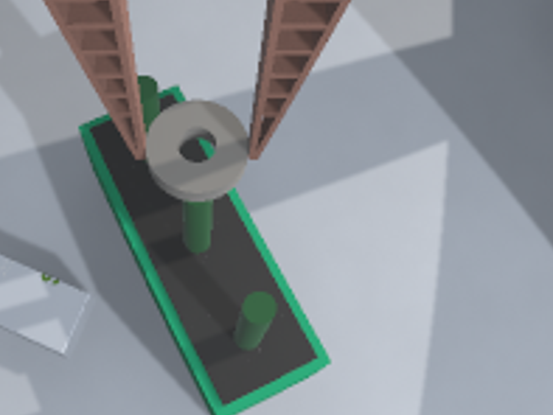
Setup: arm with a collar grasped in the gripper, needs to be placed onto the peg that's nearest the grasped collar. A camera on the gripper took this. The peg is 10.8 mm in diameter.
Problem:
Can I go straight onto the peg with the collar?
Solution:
Yes. It's lined up and straight, so guide it straight on.
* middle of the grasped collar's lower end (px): (197, 155)
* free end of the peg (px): (197, 190)
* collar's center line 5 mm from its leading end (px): (197, 148)
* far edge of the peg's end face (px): (197, 176)
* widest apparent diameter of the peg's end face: 32 px
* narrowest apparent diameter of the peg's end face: 29 px
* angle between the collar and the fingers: 0°
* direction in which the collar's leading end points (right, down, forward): [0.00, 0.49, 0.87]

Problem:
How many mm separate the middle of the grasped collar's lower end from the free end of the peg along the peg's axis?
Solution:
Can't tell exactly at this size: probably 15 to 38 mm. A closer look would help.
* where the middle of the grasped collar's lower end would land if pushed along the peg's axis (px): (197, 190)
